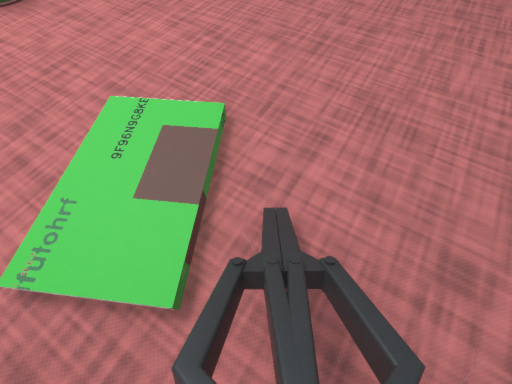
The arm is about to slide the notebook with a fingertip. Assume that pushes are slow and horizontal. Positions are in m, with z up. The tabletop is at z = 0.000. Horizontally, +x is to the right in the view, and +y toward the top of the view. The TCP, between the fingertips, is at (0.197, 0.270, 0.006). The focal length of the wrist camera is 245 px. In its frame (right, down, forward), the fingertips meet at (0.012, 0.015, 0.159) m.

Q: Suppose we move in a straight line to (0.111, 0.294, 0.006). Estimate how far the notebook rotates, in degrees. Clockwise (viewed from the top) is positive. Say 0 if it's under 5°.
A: 0
